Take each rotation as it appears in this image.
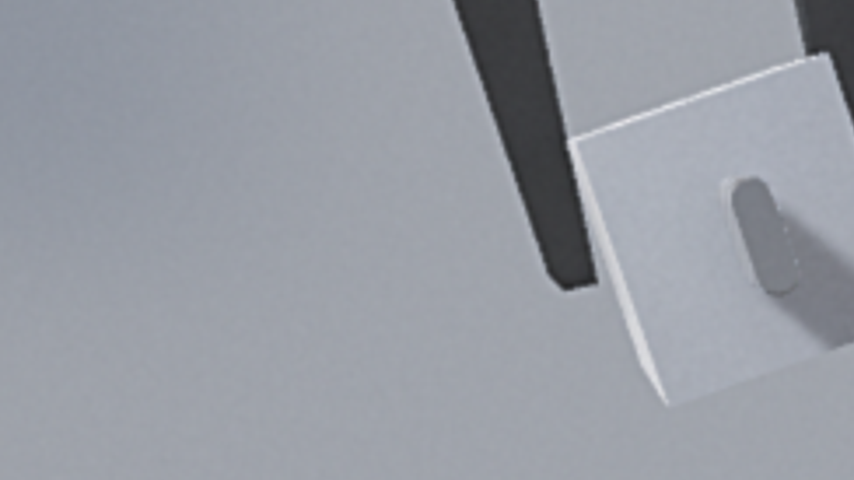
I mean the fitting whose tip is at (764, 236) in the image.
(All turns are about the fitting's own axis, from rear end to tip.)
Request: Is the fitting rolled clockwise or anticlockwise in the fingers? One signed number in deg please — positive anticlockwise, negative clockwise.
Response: 7

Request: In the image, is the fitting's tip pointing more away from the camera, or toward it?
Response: toward
